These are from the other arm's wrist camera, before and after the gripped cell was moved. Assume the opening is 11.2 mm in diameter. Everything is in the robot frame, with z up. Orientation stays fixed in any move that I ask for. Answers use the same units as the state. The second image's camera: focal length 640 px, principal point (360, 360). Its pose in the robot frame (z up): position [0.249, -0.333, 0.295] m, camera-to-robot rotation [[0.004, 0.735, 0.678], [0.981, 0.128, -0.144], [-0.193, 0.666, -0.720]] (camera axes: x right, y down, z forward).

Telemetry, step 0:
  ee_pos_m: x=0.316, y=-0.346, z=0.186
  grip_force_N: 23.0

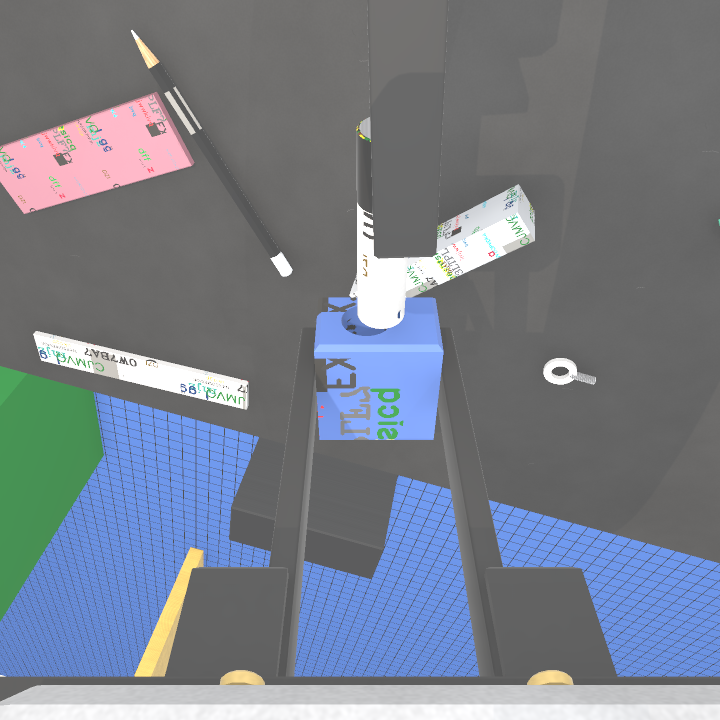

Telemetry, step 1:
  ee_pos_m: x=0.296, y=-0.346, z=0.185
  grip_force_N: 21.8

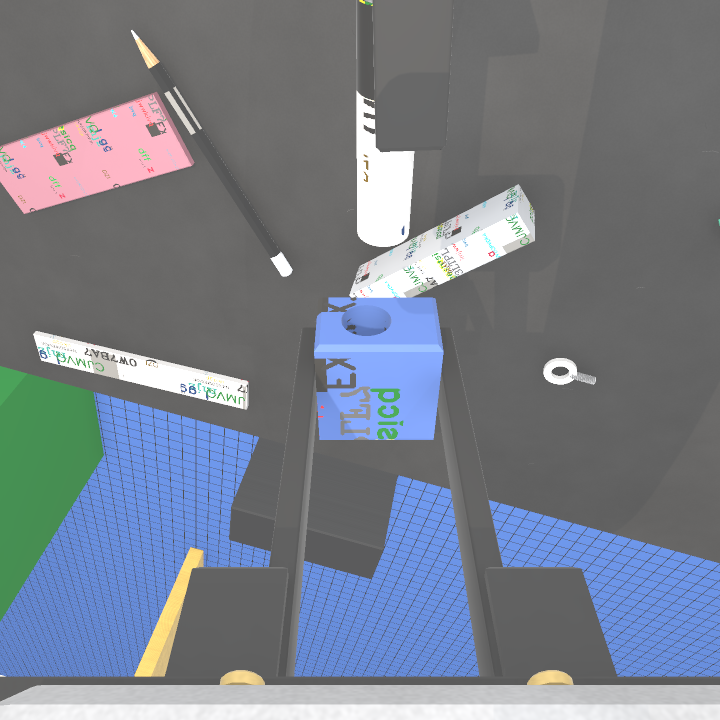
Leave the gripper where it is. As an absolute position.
x=0.296, y=-0.346, z=0.185
